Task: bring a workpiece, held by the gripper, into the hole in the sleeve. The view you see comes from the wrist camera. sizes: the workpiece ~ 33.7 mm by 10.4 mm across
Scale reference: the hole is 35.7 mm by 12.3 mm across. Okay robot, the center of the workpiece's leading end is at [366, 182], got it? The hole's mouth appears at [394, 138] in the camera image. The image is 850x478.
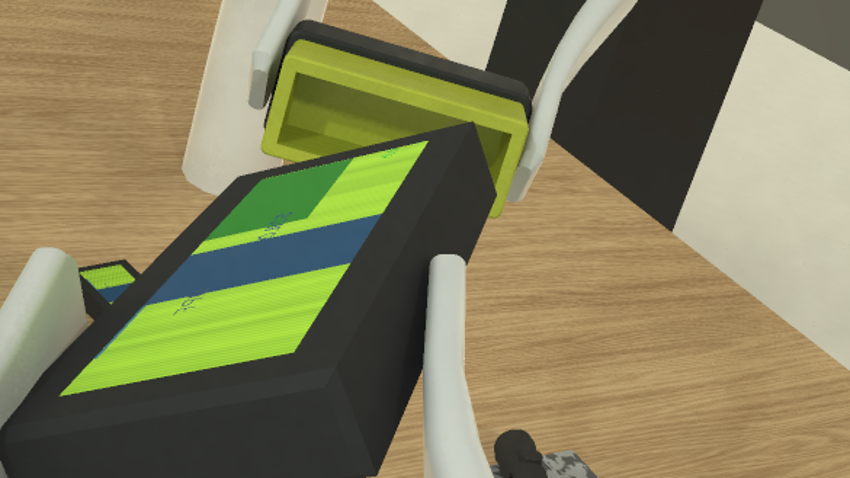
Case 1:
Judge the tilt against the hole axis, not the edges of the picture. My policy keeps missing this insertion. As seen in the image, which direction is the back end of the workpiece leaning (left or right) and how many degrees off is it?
Left, 11 degrees
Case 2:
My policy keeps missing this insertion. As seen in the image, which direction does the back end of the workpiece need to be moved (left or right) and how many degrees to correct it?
Right, 11 degrees
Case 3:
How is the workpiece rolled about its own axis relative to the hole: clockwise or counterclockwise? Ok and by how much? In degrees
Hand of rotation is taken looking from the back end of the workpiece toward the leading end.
counterclockwise, 34°
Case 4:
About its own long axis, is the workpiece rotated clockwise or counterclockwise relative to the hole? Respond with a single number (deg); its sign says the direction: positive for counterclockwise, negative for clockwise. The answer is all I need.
+34
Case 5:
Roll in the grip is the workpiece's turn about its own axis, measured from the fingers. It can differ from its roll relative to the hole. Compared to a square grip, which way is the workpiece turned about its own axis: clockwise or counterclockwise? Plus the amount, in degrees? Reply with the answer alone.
counterclockwise, 18°
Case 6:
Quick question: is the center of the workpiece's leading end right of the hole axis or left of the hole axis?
left
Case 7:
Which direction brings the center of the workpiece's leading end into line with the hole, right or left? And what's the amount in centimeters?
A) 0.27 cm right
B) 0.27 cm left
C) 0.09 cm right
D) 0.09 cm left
A
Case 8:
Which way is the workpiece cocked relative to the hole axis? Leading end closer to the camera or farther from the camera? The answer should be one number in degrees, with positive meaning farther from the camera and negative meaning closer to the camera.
-7
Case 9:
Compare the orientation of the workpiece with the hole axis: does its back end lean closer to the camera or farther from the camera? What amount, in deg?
farther, 7°
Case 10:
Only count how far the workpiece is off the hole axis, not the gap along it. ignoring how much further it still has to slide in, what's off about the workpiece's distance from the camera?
it's too close
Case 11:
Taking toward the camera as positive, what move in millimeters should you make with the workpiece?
-2.9 mm
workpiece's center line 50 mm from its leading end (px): [222, 385]
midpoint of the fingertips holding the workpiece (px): [256, 301]
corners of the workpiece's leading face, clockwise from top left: [250, 179], [469, 127], [488, 186], [270, 233]
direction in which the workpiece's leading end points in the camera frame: [0.19, -0.33, 0.93]
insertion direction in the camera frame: [-0.01, -0.26, 0.97]
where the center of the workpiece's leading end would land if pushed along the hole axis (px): [381, 118]
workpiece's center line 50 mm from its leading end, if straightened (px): [329, 352]
